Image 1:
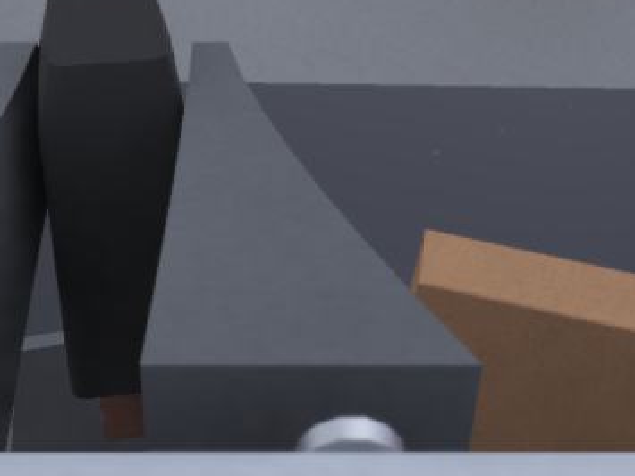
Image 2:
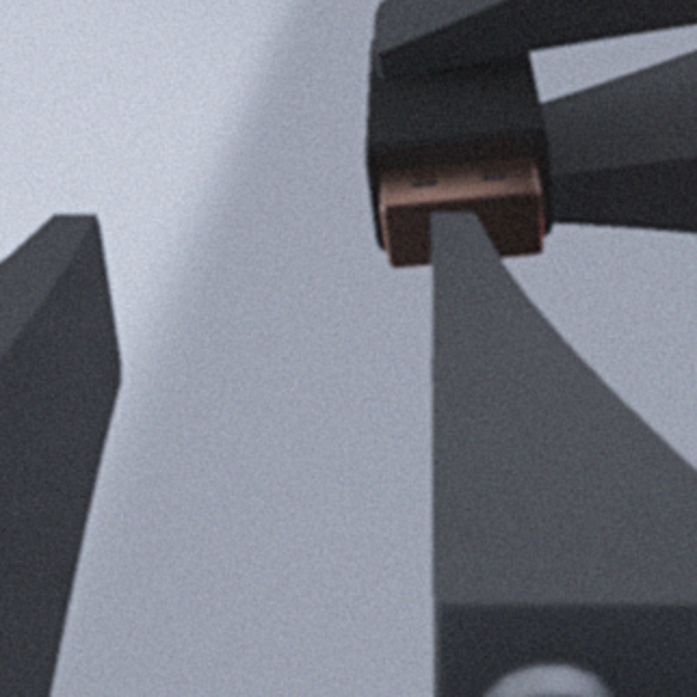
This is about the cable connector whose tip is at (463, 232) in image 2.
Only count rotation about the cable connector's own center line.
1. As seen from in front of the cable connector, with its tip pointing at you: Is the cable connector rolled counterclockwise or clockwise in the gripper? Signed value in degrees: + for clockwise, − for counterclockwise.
9
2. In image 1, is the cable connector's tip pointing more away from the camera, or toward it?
away
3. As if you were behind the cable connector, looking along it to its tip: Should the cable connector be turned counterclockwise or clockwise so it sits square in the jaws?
clockwise
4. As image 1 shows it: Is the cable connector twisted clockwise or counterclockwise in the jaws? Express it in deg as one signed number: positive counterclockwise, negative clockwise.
9
